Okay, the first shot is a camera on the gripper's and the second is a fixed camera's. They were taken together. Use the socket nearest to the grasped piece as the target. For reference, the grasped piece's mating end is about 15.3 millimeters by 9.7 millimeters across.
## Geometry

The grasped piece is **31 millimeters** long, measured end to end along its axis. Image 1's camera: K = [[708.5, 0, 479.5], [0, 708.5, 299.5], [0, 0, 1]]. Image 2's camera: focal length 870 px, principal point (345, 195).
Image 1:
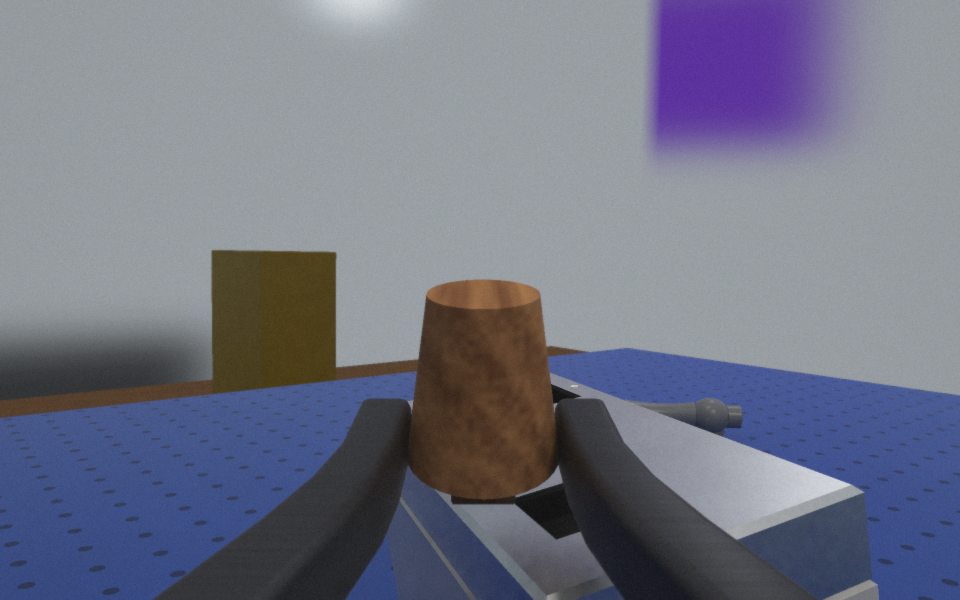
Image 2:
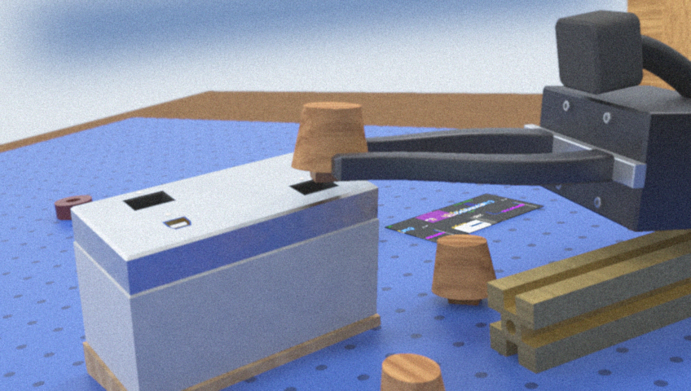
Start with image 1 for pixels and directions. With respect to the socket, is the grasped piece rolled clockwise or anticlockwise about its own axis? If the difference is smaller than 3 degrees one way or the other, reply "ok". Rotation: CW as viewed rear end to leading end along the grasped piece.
Clockwise

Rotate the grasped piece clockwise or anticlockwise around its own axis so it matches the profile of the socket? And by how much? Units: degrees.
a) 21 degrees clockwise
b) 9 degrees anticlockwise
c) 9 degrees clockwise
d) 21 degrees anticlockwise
d

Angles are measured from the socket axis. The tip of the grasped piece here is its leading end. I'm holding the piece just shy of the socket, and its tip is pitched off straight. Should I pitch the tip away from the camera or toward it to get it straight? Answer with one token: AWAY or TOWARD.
TOWARD

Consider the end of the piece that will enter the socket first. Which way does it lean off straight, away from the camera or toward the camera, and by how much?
Away from the camera, 4°

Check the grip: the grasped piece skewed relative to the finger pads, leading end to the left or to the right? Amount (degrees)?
0 degrees

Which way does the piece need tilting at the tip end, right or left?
Right

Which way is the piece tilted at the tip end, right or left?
Left

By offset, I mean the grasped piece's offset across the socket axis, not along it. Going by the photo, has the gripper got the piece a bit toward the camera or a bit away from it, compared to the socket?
A bit toward the camera, 3.8 mm.

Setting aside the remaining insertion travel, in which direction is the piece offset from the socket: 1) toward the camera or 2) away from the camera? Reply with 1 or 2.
1

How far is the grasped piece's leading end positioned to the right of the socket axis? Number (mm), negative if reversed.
-12.8

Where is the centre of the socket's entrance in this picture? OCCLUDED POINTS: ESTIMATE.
(566, 506)

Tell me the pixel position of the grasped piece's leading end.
(483, 482)

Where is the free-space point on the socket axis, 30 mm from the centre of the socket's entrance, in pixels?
(540, 332)

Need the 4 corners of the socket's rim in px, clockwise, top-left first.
(515, 499), (572, 482), (622, 514), (558, 536)

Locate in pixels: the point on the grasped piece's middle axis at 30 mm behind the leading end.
(483, 300)

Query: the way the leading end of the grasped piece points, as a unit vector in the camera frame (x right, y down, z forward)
[0.00, 0.98, 0.20]

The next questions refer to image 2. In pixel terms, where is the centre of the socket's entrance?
(313, 185)

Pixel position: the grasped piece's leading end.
(330, 179)

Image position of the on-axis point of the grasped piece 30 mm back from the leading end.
(332, 108)

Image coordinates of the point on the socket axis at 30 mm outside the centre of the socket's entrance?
(313, 120)

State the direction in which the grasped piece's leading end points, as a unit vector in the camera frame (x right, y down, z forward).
[-0.03, 0.97, 0.24]

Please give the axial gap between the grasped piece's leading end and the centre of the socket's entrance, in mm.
7.8 mm

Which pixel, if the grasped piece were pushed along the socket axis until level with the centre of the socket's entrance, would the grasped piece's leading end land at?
(330, 196)

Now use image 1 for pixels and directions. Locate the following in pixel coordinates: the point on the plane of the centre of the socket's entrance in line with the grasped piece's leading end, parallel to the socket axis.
(490, 528)

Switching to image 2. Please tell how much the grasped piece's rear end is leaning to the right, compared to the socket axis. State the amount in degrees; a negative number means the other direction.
2

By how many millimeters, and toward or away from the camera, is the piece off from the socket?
11.5 mm toward the camera.
